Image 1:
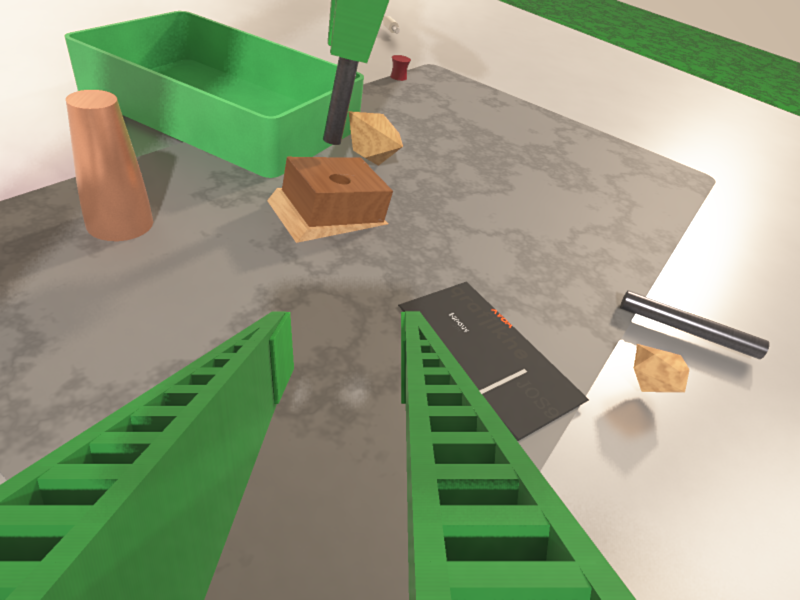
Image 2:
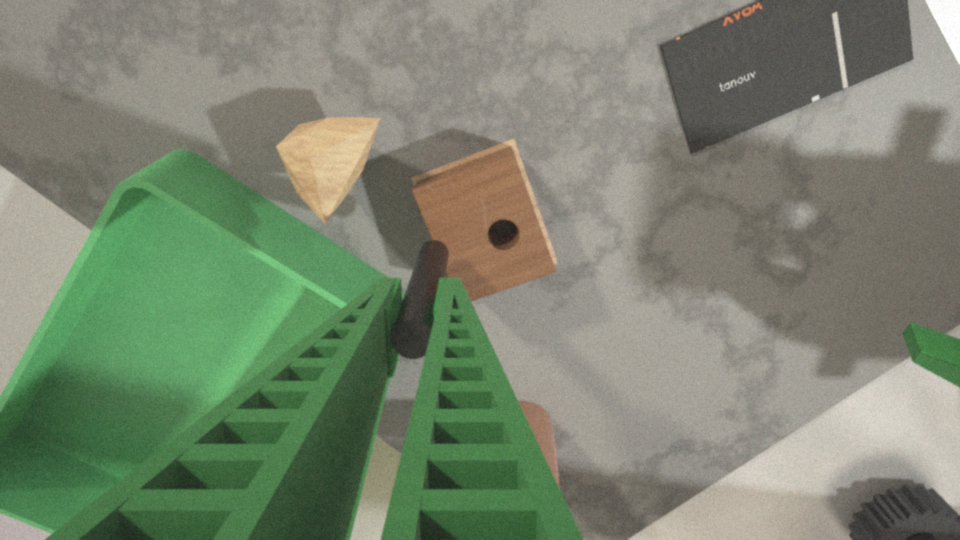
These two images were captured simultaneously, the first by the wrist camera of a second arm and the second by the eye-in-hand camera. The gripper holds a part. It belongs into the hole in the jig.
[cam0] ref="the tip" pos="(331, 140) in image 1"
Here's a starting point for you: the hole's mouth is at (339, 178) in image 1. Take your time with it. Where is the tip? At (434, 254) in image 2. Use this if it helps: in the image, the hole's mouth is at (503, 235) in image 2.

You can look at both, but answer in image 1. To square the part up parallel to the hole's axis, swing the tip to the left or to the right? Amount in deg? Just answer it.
0°
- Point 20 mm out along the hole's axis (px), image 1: (348, 141)
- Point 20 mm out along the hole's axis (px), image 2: (505, 252)
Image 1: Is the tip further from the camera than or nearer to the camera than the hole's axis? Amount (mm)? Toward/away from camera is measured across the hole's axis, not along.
Further, 22 mm
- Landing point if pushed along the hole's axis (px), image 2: (436, 246)
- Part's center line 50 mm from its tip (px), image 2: (419, 313)
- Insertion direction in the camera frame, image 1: [-0.27, 0.76, 0.59]
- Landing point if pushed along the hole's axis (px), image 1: (328, 157)
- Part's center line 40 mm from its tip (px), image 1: (348, 61)
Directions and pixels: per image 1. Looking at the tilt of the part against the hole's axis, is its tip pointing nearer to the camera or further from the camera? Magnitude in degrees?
0°
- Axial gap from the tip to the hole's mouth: 9 mm
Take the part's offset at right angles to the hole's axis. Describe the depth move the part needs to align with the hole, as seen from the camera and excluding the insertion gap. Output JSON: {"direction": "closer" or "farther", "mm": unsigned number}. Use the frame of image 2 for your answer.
{"direction": "closer", "mm": 5}
